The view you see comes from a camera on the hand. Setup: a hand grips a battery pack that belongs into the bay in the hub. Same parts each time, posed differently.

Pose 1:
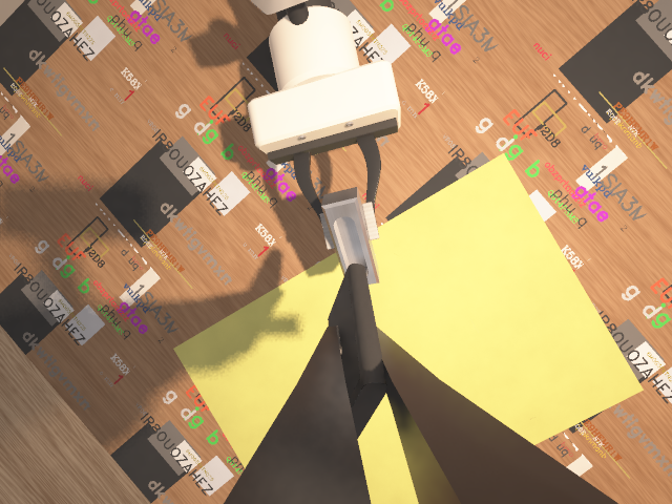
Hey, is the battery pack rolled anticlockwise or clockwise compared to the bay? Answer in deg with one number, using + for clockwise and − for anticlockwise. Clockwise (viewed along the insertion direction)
32
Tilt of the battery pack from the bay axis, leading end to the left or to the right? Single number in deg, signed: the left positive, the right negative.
7
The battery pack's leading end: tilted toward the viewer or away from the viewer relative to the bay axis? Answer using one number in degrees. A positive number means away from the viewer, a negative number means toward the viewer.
-5
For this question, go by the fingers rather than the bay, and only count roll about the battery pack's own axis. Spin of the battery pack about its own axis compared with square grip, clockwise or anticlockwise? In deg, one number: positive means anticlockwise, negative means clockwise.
-15
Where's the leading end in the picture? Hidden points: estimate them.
x=345, y=295
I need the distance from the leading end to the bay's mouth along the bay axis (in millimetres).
51.3

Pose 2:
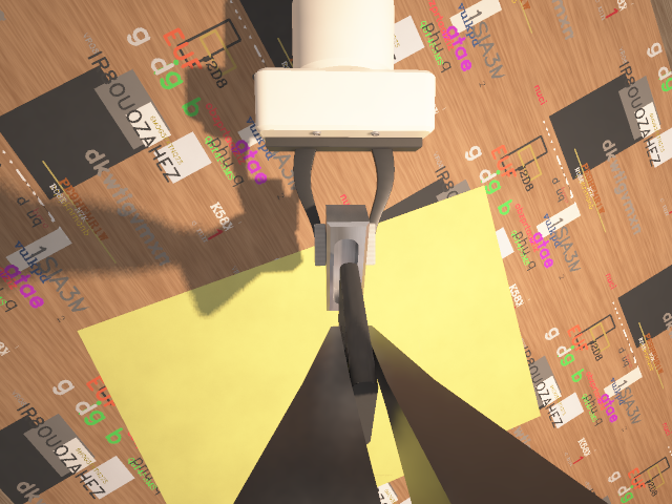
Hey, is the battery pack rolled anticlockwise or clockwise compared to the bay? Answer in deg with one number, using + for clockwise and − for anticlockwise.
0
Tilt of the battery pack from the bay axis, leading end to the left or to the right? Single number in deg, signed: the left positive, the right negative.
0
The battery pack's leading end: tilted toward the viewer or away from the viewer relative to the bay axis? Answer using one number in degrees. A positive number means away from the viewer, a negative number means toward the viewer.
0
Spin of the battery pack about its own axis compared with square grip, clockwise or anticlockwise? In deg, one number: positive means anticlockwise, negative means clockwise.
0
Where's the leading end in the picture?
x=347, y=295
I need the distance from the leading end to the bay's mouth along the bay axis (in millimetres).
19.5

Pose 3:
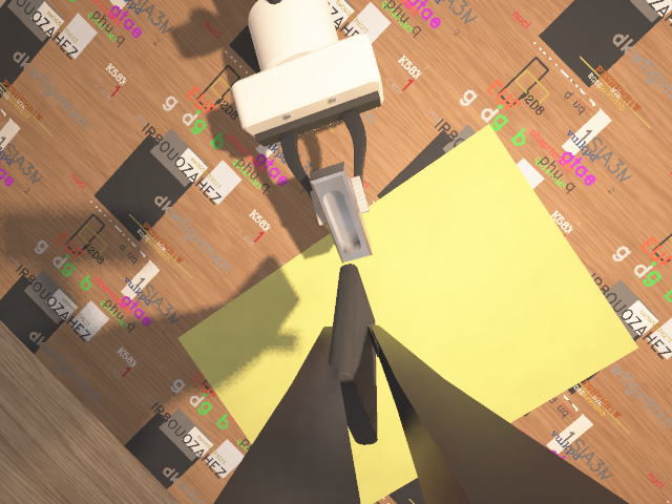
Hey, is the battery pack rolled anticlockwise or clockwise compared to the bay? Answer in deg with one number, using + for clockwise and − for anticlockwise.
2
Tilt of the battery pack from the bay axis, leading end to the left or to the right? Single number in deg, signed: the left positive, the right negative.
-3
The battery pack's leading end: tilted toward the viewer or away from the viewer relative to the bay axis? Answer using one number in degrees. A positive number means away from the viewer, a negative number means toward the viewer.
-1
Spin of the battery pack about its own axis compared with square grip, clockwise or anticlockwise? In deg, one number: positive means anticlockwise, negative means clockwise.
18
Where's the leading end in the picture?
x=358, y=297
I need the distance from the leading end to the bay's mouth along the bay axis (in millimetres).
65.2

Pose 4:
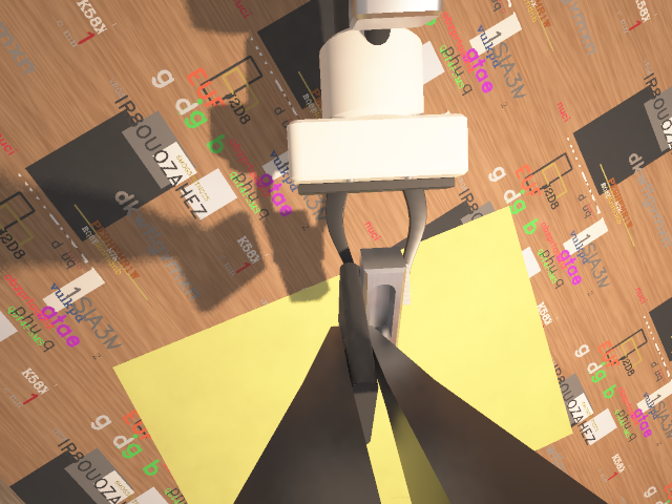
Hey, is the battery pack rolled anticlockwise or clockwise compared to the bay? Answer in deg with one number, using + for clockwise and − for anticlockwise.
3
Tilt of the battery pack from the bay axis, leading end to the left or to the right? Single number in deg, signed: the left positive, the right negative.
0
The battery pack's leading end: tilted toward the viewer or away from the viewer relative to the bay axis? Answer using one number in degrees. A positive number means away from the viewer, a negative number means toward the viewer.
0
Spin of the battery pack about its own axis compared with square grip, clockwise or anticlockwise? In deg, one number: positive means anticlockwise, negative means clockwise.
0
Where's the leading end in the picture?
x=347, y=295
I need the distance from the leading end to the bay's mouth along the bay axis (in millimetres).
3.3
